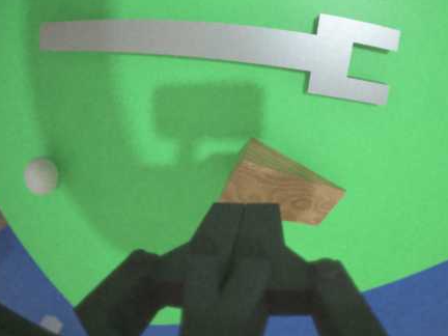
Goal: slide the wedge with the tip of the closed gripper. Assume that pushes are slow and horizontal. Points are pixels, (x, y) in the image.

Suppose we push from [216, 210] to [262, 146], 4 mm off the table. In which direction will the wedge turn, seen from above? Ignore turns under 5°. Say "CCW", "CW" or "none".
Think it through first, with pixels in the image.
In the image, it goes mostly up.
The center of mass is at [272, 185]. Projected to the push's height, it's at [273, 179].
The push's line passes left of the center of mass.
Pushing up, left of the center of mass, turns it clockwise.
Answer: CW
